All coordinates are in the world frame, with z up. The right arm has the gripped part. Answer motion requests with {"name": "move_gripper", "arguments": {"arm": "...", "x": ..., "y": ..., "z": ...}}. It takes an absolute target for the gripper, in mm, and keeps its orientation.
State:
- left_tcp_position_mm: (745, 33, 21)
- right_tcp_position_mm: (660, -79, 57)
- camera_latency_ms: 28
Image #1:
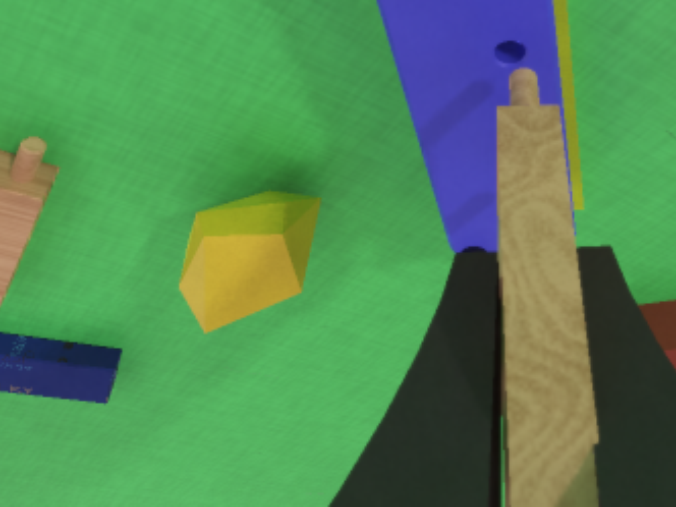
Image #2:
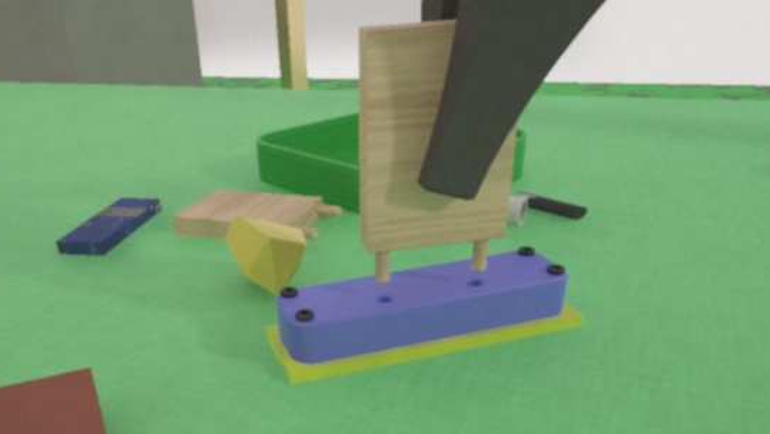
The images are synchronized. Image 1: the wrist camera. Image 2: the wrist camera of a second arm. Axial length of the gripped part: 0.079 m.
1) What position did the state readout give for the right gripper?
(660, -79, 57)
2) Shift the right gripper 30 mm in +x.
{"name": "move_gripper", "arguments": {"arm": "right", "x": 690, "y": -79, "z": 57}}
